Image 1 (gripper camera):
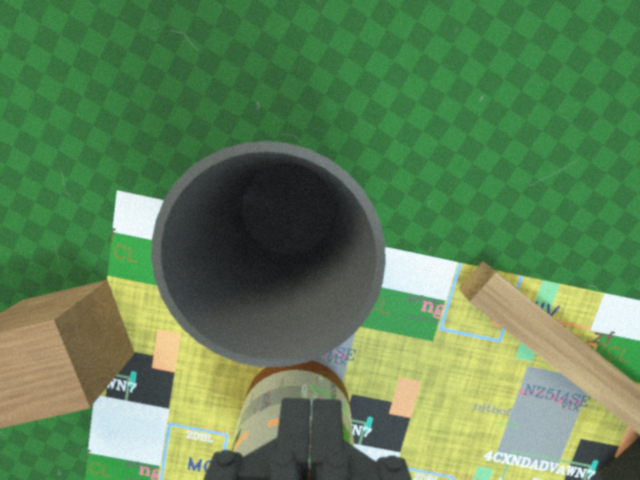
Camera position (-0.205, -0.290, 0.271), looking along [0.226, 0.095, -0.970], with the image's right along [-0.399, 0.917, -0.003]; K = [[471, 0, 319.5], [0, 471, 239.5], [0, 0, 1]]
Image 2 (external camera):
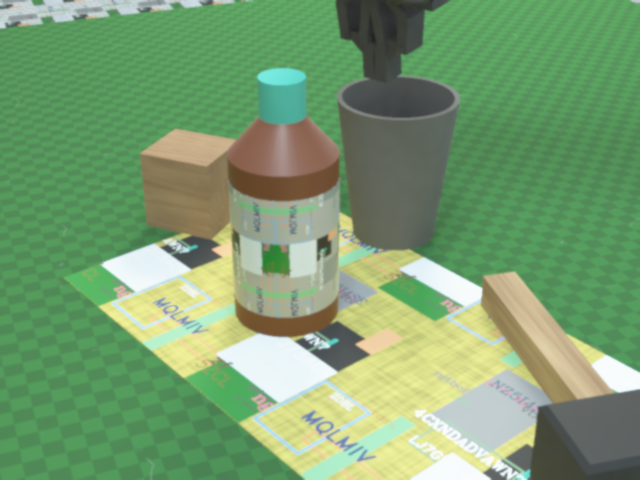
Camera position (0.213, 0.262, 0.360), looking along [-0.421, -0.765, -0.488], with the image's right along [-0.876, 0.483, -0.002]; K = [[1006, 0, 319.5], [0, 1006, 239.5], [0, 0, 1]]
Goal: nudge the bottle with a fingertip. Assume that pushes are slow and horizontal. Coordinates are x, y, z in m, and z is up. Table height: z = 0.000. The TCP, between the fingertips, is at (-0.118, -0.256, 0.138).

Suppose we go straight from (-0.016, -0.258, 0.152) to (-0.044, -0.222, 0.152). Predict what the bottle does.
It starts to tip over.
